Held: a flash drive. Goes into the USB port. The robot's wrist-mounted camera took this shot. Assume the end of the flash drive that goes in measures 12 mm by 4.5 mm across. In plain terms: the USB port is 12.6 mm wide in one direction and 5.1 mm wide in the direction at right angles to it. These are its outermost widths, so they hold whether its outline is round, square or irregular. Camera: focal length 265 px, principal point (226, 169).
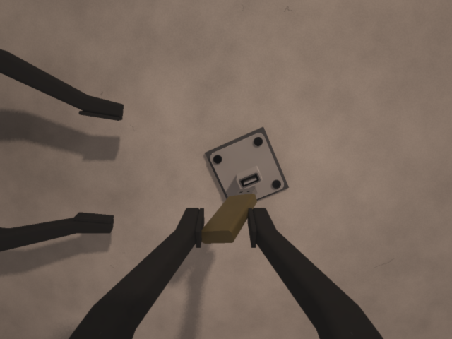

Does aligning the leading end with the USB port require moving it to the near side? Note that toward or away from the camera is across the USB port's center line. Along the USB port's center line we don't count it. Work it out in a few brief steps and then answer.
Leading end at (248, 191), USB port at (249, 180)
Gap along the axis ≈ 13.2 mm
Pushed straight in, it lands at (247, 185)
Its miss has a component of 4.7 px to the far side
Scale that way ≈ 1.36 px/mm
Offset = 4.7 / 1.36 = 3.5 mm
Final answer: yes
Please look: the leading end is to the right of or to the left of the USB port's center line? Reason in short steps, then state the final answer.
Leading end at (248, 191), USB port at (249, 180)
Gap along the axis ≈ 13.2 mm
Pushed straight in, it lands at (247, 185)
Its miss has a component of 2.0 px left
Scale that way ≈ 1.41 px/mm
Offset = 2.0 / 1.41 = 1.4 mm
Final answer: left
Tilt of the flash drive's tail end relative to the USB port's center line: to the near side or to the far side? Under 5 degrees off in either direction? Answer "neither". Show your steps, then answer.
Leading end at (248, 191)
50 mm back along its center line: (218, 234)
If it were straight, that would be at (250, 222)
The difference has a component of 12.6 px to the far side
At about 1.89 px/mm, that's 12.6 / 1.89 = 6.7 mm
Its tail end leans asin(6.7 / 50) = 8° that way, so its leading end points to the near side
Final answer: far side
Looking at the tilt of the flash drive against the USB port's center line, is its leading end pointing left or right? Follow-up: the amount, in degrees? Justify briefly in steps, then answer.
Leading end at (248, 191)
50 mm back along its center line: (218, 234)
If it were straight, that would be at (250, 222)
The difference has a component of 33.9 px left
At about 2.03 px/mm, that's 33.9 / 2.03 = 16.7 mm
Its tail end leans asin(16.7 / 50) = 20° that way, so its leading end points right
Final answer: 20 degrees right
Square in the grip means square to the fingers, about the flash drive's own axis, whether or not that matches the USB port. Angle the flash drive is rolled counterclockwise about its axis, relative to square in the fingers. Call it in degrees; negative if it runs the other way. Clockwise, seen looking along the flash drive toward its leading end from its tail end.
18
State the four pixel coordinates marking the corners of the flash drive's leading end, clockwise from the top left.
(239, 189), (255, 187), (257, 193), (241, 195)
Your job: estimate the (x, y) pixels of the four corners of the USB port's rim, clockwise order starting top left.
(240, 180), (256, 173), (259, 180), (242, 187)
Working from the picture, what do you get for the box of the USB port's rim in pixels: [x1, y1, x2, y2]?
[240, 173, 259, 187]
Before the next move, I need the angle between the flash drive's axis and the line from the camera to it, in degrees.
32
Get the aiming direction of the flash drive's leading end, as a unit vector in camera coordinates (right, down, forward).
[0.38, -0.36, 0.85]
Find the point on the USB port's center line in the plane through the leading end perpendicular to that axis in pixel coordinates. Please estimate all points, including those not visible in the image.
(250, 185)
